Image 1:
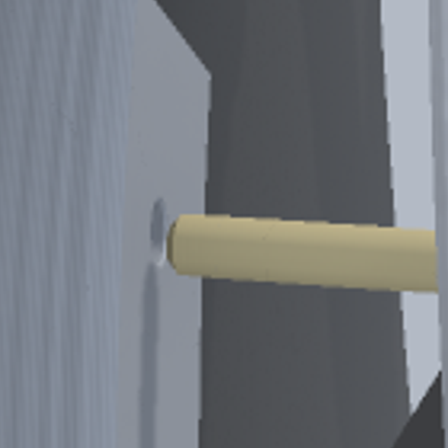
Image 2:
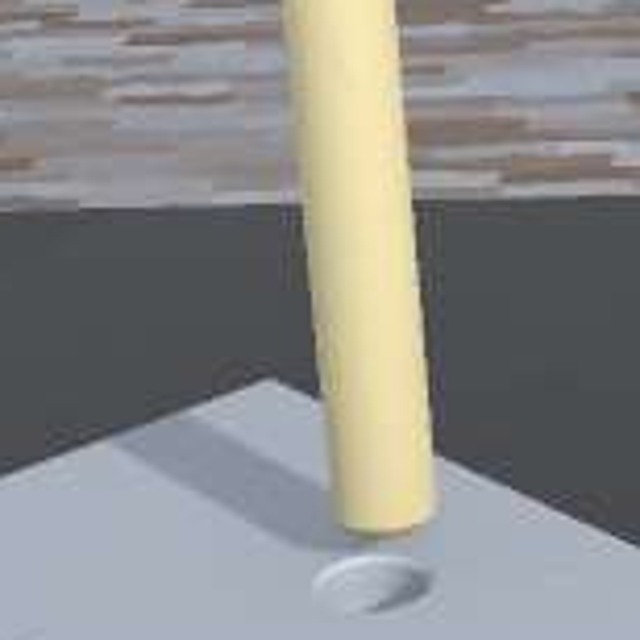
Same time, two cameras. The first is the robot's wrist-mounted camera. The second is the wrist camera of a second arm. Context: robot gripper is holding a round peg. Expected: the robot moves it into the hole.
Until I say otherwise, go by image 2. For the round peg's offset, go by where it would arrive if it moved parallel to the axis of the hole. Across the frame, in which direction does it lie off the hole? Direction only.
right
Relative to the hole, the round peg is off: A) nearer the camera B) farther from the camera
B
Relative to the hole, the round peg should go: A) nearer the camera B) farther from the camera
A
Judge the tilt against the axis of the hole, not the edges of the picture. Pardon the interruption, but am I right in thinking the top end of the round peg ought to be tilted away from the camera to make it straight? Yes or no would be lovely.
No
